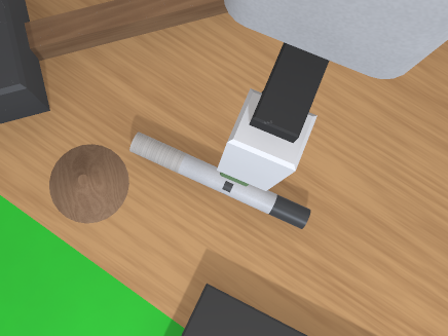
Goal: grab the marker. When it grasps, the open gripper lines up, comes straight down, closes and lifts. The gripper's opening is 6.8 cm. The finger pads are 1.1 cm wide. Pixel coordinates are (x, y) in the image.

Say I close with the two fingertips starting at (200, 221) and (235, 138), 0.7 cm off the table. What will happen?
It's held firmly, and lifts cleanly.
